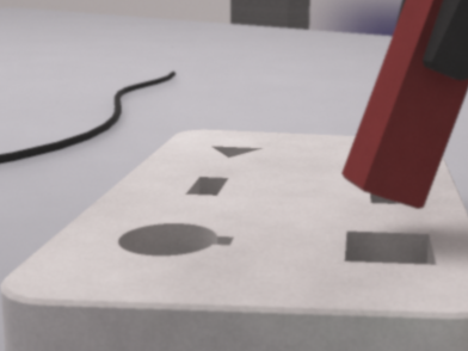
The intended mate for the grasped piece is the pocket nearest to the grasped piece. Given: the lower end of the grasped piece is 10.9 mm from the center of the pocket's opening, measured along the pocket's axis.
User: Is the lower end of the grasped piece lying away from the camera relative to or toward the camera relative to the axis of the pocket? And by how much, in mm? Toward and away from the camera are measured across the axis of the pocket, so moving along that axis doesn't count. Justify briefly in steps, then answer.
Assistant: Lower end at (380,193), pocket at (389,247)
Gap along the axis ≈ 10.9 mm
Pushed straight in, it lands at (378,237)
Its miss has a component of 8.8 px away from the camera
Scale that way ≈ 1.48 px/mm
Offset = 8.8 / 1.48 = 5.9 mm
So: away, 5.9 mm

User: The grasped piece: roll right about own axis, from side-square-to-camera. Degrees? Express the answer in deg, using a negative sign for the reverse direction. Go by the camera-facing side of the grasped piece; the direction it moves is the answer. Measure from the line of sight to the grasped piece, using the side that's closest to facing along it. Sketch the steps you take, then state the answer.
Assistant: Across its lower end, its midline runs from (353,184) to (406,201)
Square to the camera, that would run from (352,182) to (408,204)
So it's rolled about 24° right
So: 24

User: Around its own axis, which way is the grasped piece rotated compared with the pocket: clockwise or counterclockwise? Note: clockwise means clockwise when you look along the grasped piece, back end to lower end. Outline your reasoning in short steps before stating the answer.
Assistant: Across its lower end, its midline runs from (353,184) to (406,201)
Matched to the pocket, that would run from (352,183) to (408,203)
So it's rolled about 18° counterclockwise
So: counterclockwise

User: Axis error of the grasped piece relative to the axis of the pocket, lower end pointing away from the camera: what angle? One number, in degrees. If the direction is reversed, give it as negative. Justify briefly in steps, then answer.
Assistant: If it were straight, the grasped piece would be seen about 74° from end-on
It's seen about 84° from end-on
Its back end leans 84 - 74 = 10° away from the camera, so its lower end points toward the camera
So: -10

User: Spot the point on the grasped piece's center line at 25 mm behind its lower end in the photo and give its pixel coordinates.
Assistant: (417,93)

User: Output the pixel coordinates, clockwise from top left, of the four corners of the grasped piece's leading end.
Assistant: (344,178), (395,195), (417,209), (363,191)

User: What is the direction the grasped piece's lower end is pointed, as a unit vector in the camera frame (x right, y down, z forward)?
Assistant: [-0.35, 0.94, 0.03]

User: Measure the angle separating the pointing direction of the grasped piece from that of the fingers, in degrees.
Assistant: 0°

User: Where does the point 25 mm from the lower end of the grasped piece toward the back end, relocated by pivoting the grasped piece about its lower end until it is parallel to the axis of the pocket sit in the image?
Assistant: (385,87)
